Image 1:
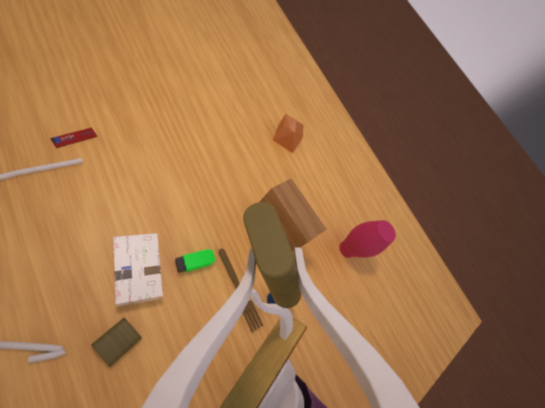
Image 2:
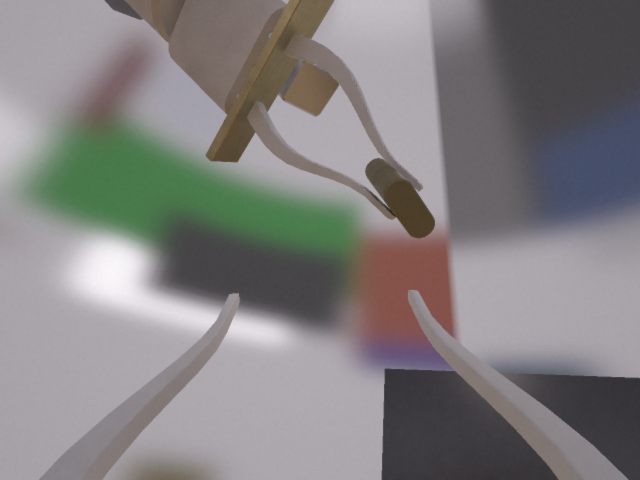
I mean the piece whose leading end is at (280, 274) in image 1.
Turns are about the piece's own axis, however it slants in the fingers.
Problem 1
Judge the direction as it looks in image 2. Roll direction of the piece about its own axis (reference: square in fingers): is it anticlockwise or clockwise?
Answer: clockwise
